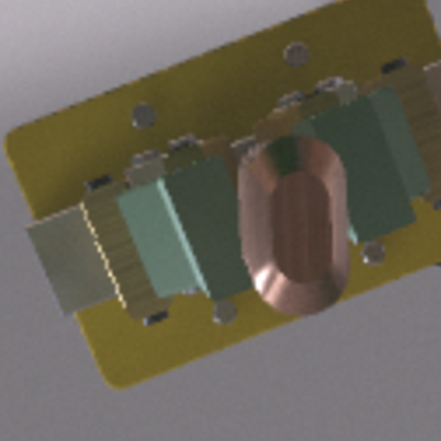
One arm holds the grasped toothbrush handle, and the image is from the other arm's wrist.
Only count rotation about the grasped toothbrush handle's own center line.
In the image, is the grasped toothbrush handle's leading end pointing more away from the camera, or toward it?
Toward

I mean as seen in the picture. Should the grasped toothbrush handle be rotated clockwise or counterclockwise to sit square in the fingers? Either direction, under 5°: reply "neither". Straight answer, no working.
Counterclockwise
